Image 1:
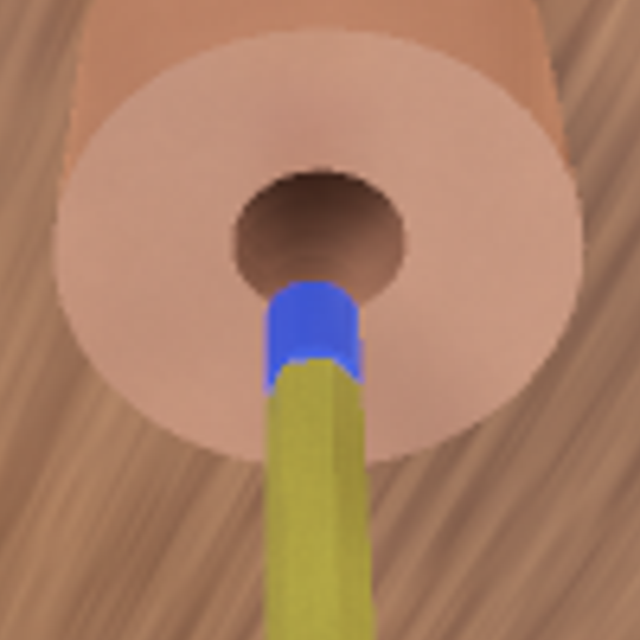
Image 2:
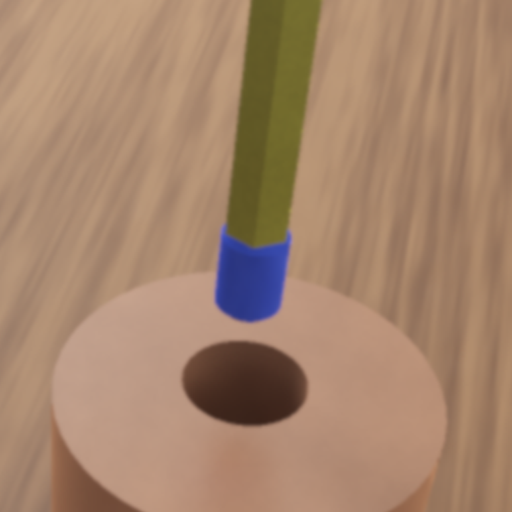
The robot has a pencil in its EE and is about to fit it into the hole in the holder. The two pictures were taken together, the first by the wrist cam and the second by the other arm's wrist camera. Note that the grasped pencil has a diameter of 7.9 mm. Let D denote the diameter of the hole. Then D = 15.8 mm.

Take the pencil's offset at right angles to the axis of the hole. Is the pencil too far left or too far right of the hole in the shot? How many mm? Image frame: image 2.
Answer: Left, 1 mm

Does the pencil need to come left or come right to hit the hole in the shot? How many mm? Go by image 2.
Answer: Right, 1 mm

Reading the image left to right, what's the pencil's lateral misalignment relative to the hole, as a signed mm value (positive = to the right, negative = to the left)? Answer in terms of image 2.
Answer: -1 mm
